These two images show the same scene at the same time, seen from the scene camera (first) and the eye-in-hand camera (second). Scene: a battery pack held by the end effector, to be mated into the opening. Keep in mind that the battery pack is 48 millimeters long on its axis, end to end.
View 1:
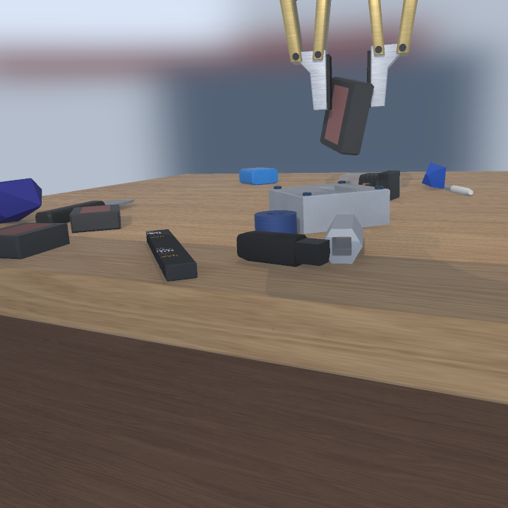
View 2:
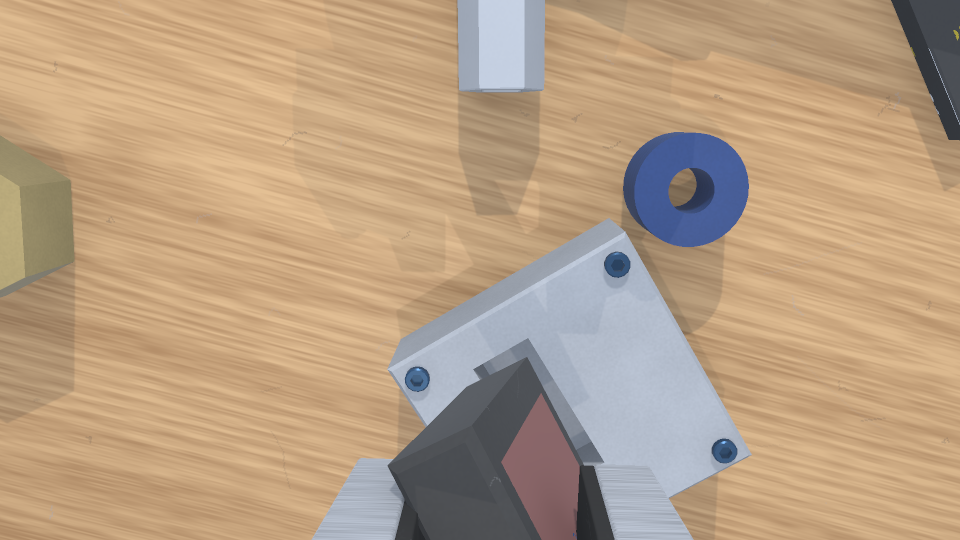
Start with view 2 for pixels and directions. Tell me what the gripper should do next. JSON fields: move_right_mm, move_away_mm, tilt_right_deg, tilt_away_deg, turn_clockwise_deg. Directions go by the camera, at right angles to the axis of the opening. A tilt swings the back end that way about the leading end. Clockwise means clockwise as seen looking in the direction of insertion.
{"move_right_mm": 1.0, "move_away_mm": 5.5, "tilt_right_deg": 11, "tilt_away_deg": 8, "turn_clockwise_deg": -2}
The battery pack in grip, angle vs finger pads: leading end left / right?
Right
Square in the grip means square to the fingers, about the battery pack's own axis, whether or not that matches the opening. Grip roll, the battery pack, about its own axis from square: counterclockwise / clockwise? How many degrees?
30° counterclockwise
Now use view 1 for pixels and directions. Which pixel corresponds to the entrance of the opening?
[336, 188]
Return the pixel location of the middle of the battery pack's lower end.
[338, 149]
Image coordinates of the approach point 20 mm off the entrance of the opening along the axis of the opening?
[336, 160]
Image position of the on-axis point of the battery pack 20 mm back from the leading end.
[344, 121]
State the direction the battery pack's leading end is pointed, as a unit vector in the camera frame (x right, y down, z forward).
[-0.14, 0.92, 0.37]
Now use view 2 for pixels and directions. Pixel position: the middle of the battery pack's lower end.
[539, 449]
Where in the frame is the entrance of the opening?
[539, 416]
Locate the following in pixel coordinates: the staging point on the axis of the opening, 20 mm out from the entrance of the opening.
[545, 454]
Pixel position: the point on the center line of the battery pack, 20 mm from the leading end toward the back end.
[522, 488]
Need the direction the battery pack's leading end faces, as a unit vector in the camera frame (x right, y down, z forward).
[0.22, -0.09, 0.97]
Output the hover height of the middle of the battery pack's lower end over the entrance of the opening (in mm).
28.3
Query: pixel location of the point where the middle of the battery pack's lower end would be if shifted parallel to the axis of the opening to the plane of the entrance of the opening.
[532, 396]
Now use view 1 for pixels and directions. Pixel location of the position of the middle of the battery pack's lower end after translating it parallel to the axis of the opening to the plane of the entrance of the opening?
[338, 189]
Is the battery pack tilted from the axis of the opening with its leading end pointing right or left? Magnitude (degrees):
12° left
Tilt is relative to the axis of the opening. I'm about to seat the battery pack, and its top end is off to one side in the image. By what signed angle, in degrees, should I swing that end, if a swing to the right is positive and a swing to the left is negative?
-12°
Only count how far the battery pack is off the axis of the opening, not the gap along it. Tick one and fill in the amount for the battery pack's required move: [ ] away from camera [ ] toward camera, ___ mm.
Away from camera, 5.4 mm
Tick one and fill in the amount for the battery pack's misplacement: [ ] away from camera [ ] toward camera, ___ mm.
Toward camera, 5.4 mm
